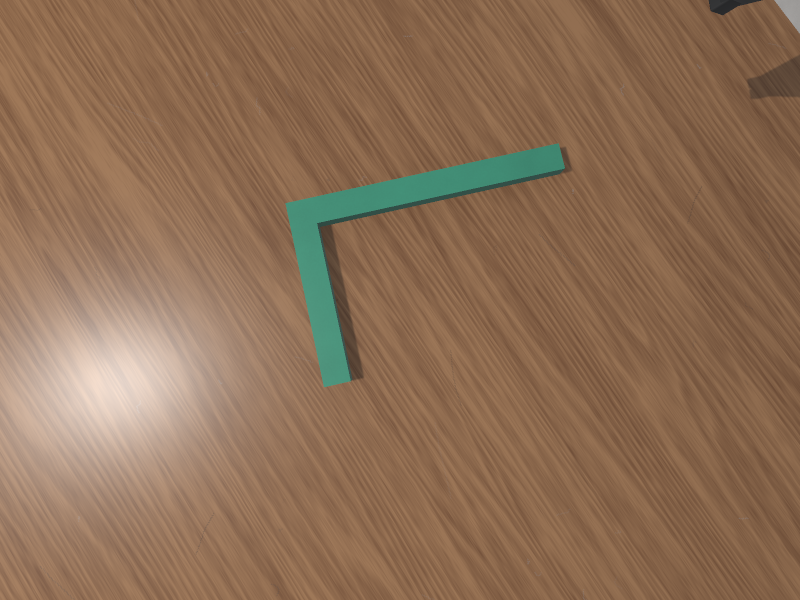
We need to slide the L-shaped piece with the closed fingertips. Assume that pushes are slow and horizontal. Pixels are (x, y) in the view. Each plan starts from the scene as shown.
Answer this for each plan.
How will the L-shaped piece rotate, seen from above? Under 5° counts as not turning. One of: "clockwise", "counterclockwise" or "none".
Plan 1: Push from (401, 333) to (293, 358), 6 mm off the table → clockwise
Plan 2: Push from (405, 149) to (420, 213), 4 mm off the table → clockwise
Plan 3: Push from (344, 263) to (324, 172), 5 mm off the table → clockwise
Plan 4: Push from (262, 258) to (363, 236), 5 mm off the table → none
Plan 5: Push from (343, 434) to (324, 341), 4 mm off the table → clockwise
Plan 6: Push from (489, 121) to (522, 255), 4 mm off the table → clockwise
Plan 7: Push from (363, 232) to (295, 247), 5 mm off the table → none
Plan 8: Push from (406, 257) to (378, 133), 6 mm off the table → counterclockwise
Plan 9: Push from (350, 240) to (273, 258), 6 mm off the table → none
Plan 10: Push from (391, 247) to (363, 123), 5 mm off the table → none
